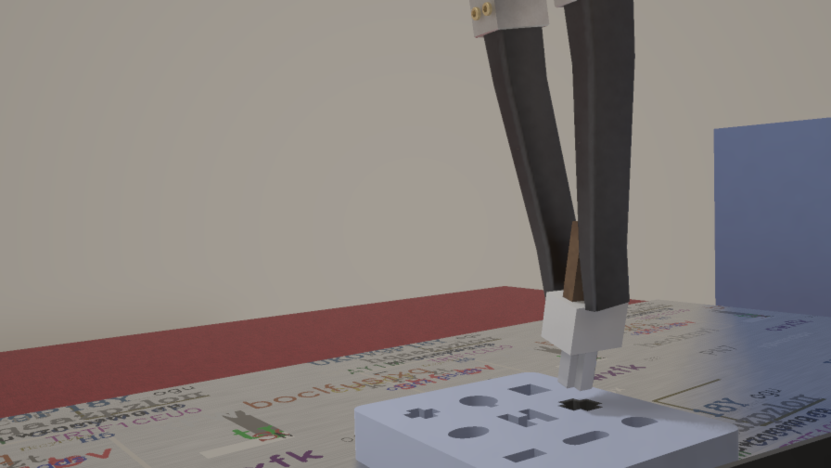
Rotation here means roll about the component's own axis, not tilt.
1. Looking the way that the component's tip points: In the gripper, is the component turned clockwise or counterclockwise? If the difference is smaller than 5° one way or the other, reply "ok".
ok
